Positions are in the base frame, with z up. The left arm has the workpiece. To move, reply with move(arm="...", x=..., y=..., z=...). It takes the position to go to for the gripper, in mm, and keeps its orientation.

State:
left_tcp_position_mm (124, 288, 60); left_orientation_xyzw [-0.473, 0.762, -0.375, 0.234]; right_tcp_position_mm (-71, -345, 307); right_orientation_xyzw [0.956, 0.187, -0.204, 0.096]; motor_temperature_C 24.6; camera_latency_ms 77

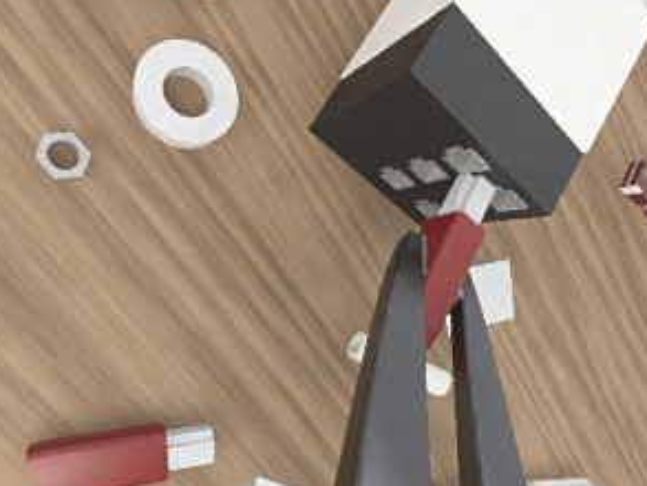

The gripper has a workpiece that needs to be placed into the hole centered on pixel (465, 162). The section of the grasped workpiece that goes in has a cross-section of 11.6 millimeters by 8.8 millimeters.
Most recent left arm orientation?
[-0.473, 0.762, -0.375, 0.234]
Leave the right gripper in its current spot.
move(arm="right", x=-71, y=-345, z=307)
